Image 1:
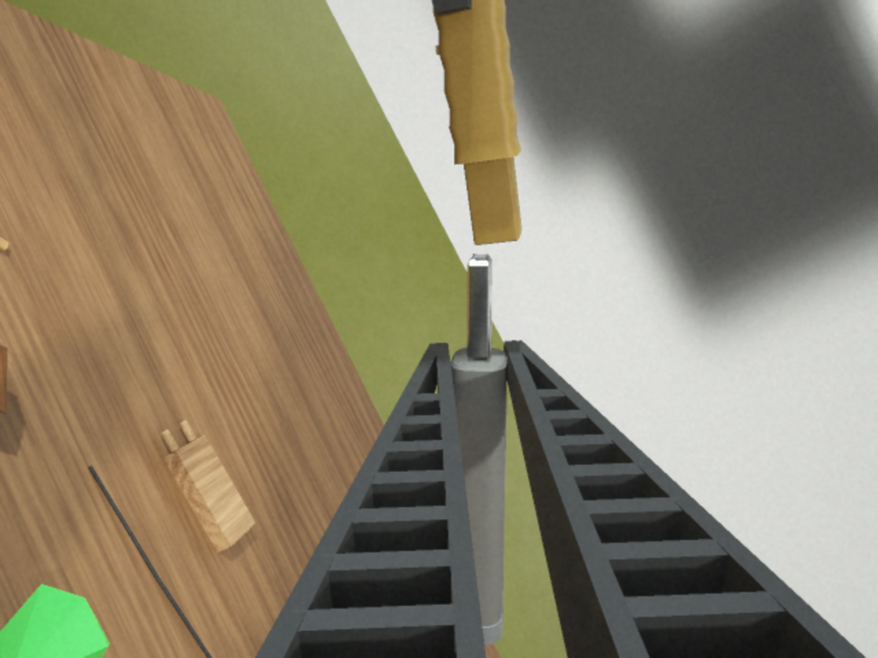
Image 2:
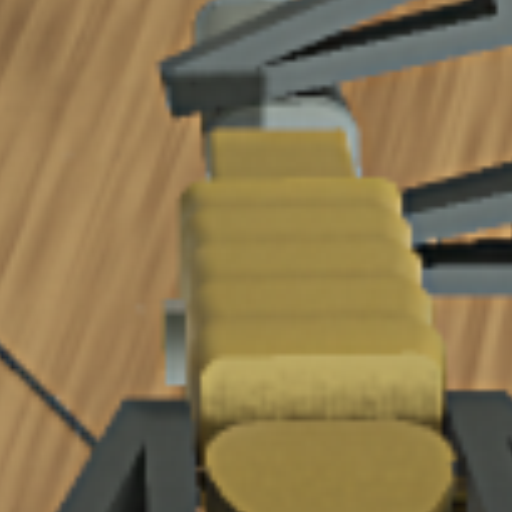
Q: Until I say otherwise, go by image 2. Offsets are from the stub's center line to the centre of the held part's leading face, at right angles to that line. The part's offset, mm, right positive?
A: -1.8 mm
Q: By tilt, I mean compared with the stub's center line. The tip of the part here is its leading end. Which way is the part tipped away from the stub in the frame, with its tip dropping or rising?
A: rising
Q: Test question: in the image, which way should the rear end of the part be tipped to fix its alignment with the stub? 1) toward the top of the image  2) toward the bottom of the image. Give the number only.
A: 1
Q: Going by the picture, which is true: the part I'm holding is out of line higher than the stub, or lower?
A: higher
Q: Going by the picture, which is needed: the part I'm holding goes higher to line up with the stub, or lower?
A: lower
